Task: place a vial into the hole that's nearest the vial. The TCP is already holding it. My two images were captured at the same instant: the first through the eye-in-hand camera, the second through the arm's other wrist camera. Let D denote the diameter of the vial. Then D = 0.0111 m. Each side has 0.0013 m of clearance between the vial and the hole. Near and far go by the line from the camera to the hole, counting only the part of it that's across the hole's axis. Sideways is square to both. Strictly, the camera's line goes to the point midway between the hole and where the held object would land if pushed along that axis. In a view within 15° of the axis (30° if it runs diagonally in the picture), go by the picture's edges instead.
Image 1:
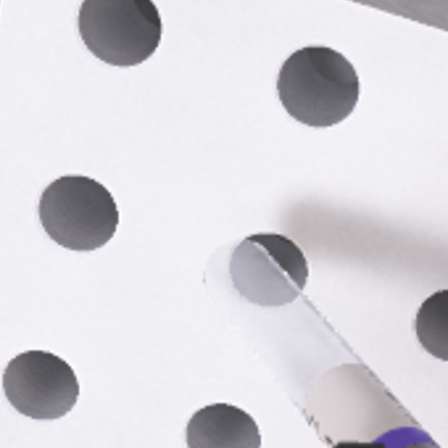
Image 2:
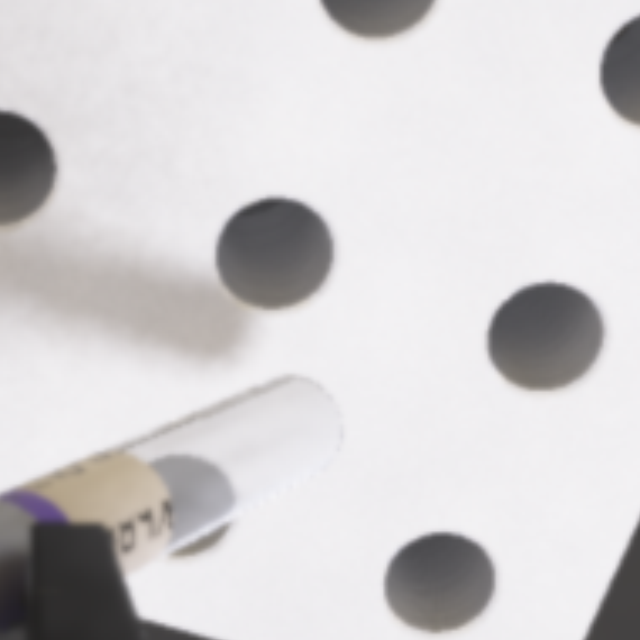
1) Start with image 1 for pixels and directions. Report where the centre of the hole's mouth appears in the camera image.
(268, 271)
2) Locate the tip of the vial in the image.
(235, 269)
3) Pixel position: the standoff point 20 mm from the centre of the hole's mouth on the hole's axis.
(248, 311)
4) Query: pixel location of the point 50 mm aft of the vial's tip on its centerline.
(369, 432)
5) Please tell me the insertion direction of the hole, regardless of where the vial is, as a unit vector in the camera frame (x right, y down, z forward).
[0.01, -0.36, 0.93]
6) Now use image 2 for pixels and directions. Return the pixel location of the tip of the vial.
(297, 424)
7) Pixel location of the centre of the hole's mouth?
(275, 255)
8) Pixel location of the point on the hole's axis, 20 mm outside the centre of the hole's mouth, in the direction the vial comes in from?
(293, 314)
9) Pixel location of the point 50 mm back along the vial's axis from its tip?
(71, 532)
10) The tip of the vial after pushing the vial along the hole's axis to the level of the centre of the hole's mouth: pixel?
(271, 333)
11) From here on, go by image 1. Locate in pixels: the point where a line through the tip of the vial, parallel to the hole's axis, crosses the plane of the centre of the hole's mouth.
(264, 218)
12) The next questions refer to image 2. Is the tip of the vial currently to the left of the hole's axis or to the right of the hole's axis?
left
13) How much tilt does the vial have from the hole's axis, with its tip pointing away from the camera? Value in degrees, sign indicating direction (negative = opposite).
19
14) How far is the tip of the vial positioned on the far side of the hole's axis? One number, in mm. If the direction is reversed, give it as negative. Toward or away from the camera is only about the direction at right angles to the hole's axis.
9.0
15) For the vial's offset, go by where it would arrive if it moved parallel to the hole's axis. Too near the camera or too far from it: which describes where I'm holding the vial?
Too far from it.
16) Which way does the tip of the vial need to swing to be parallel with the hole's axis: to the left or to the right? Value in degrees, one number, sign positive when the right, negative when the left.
-25
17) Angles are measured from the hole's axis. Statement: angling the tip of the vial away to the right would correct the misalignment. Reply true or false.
false
